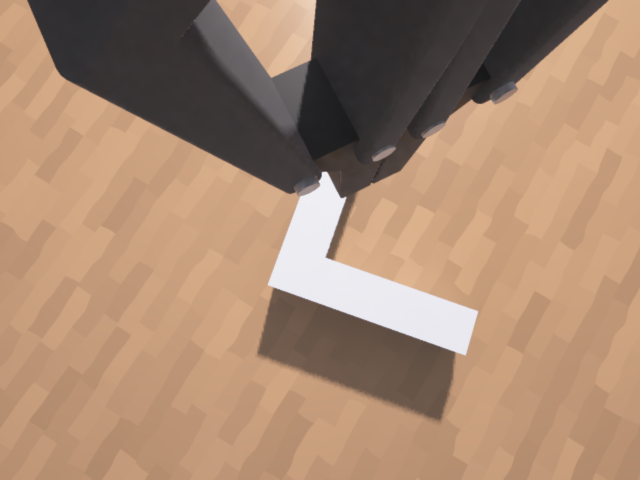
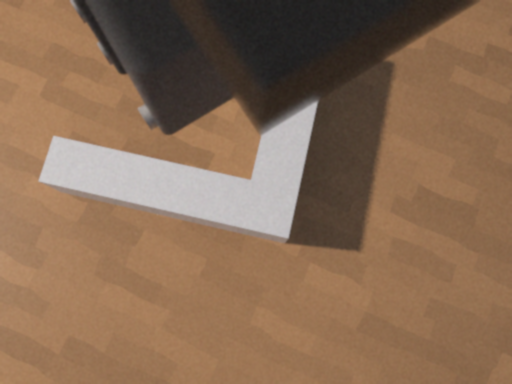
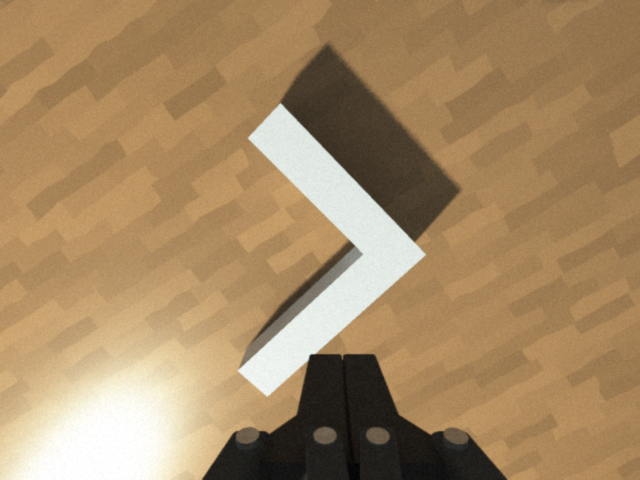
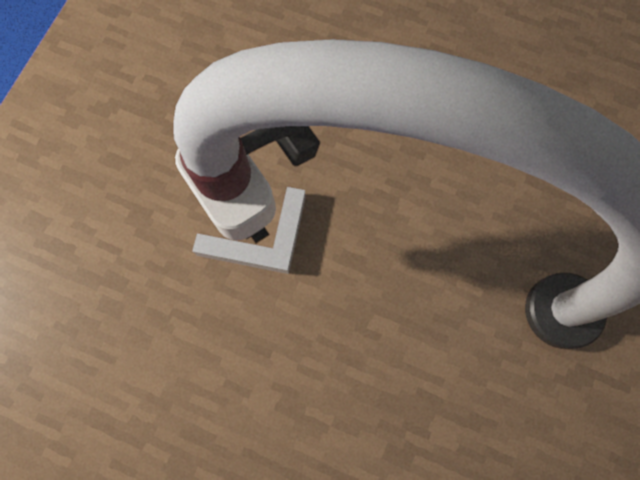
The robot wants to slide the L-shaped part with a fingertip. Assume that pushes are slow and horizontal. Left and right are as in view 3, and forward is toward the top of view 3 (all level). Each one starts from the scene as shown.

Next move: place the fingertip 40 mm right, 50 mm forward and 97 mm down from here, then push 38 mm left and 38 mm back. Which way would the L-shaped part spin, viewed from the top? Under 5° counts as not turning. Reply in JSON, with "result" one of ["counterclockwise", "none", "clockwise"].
{"result": "none"}

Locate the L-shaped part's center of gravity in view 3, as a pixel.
(326, 256)

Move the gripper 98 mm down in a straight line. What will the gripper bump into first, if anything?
The L-shaped part

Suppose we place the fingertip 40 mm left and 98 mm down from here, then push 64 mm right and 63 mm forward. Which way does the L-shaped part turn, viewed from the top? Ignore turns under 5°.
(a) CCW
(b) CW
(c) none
b

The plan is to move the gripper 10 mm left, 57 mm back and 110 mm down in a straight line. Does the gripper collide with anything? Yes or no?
Yes

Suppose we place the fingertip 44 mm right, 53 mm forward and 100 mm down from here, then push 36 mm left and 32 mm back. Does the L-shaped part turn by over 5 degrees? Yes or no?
No
